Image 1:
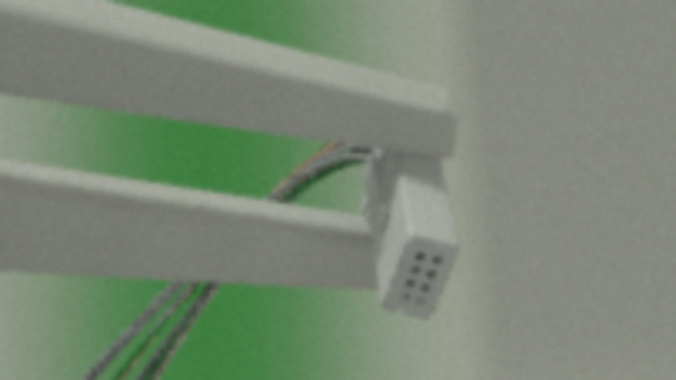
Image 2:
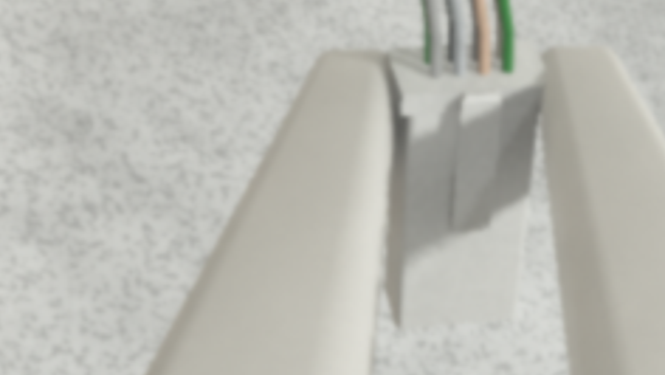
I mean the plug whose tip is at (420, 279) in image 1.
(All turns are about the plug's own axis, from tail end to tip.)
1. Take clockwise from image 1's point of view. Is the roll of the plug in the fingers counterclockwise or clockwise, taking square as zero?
clockwise
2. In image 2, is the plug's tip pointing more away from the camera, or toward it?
away
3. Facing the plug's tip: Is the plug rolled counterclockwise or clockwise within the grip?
clockwise
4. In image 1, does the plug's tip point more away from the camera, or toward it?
toward
